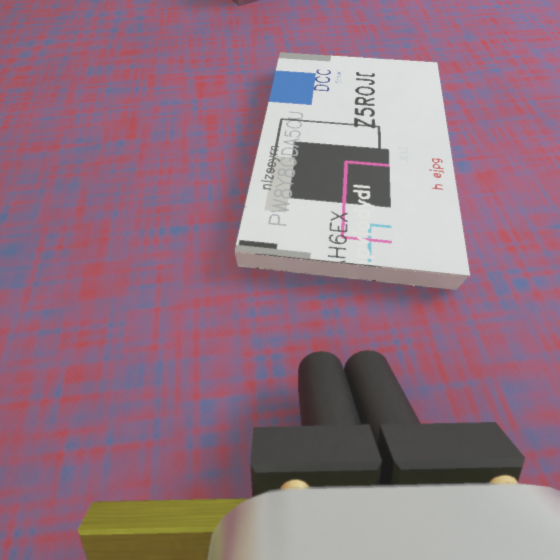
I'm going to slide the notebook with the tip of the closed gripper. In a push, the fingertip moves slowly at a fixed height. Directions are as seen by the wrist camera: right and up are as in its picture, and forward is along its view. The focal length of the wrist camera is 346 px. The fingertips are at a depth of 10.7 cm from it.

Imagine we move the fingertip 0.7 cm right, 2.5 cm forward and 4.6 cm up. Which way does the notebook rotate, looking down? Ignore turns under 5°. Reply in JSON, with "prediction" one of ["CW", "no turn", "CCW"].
{"prediction": "no turn"}

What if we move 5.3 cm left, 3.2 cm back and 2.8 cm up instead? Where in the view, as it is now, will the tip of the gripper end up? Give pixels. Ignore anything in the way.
[124, 290]

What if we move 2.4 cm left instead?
[264, 375]
